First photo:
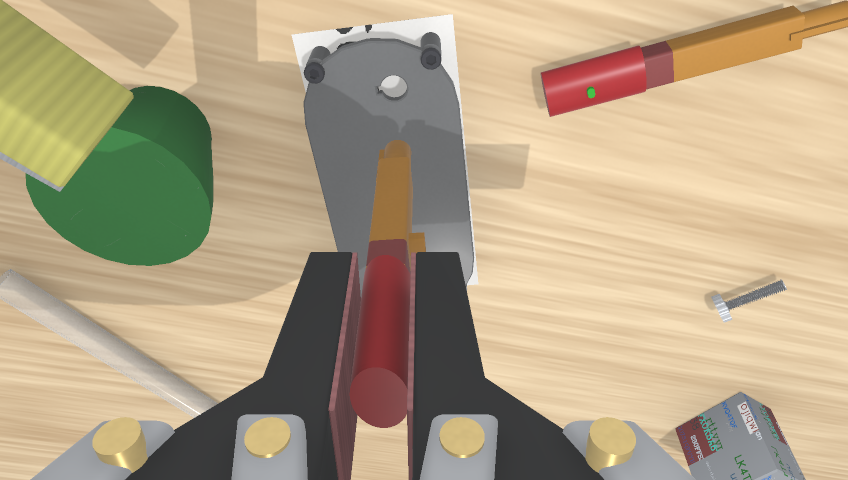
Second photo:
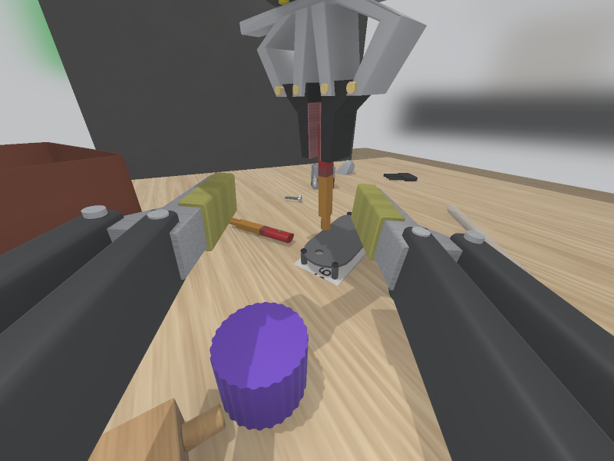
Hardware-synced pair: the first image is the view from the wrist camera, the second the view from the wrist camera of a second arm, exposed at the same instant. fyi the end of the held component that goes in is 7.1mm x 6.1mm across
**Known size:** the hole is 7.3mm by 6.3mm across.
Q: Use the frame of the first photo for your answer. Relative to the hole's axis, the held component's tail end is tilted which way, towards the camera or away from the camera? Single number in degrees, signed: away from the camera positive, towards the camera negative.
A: 0
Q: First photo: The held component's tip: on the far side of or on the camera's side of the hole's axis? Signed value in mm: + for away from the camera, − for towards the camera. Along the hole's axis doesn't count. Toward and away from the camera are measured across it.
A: 8.0
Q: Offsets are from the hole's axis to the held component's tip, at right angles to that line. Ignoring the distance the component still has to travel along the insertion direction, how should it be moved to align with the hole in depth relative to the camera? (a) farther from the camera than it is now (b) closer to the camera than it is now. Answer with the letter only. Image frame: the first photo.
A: b
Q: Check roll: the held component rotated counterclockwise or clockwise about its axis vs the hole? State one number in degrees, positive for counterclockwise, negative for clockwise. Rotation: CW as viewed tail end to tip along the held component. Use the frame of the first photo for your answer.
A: -3
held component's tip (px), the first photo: [397, 151]
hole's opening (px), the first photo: [393, 88]
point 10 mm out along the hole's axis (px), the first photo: [392, 105]
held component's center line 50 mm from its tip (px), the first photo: [387, 297]
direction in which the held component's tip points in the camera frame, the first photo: [0.00, -0.58, 0.81]
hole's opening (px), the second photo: [319, 251]
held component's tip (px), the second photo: [325, 228]
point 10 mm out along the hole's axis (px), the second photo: [319, 240]
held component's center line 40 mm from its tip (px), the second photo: [325, 175]
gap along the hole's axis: 16.4 mm
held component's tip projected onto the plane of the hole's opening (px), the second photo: [324, 246]
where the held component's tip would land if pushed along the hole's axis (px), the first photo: [400, 120]
